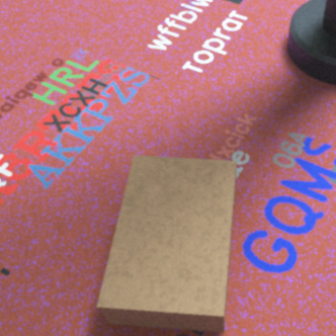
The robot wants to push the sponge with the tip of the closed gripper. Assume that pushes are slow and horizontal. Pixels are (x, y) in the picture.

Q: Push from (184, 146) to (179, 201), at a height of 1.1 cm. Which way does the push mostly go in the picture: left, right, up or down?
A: down

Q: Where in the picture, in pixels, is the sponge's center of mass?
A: (176, 238)

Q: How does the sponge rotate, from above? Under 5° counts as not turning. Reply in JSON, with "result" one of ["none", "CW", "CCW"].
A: {"result": "none"}
